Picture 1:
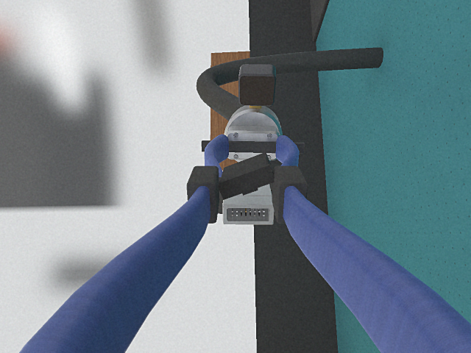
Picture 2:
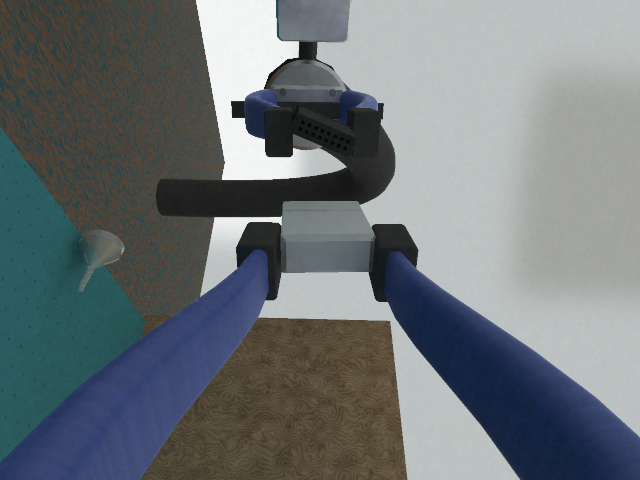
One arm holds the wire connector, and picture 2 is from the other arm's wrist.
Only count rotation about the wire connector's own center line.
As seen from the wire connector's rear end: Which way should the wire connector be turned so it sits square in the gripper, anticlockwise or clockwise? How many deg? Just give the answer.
22° clockwise
